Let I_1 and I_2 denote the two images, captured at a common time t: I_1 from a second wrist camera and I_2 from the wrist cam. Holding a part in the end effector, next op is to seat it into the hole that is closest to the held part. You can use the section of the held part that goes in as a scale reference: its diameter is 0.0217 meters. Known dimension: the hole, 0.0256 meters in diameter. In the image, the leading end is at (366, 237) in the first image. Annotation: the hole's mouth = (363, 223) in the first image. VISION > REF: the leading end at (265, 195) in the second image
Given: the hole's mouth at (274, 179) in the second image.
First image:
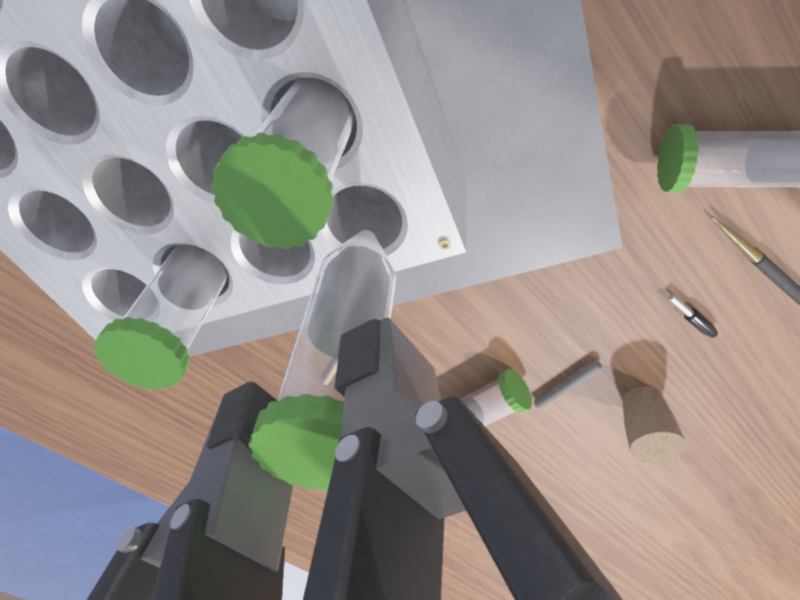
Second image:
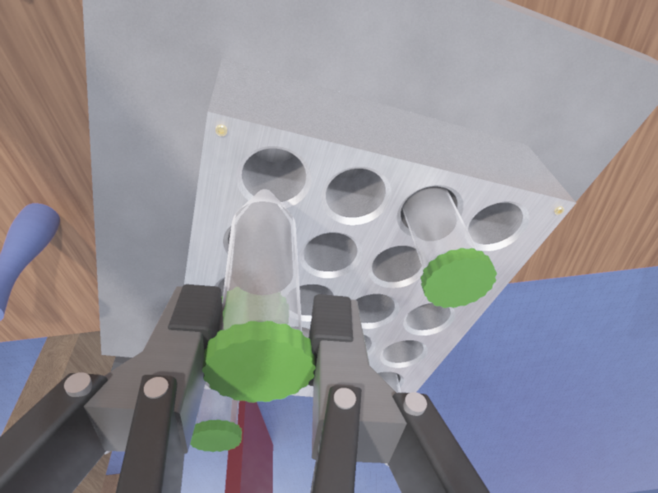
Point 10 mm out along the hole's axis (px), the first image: (358, 240)
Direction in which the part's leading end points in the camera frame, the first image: [0.08, -0.67, 0.74]
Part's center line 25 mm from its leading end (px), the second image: (263, 237)
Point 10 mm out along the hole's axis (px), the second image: (274, 194)
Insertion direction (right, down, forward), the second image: [-0.09, -0.68, 0.73]
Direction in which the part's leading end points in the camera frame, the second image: [-0.10, -0.66, 0.74]
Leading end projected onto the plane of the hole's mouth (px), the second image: (265, 179)
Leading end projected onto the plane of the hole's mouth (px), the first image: (371, 219)
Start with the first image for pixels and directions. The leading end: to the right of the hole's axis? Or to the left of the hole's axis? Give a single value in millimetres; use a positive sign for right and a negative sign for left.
2
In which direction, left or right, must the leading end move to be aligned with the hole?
Left
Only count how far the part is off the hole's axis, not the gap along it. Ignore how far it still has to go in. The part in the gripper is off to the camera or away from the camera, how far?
To the camera, 3 mm.
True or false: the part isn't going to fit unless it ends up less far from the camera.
False
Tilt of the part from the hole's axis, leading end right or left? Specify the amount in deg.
1 degree left
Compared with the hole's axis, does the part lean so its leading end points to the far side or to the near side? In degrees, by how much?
1 degree to the near side
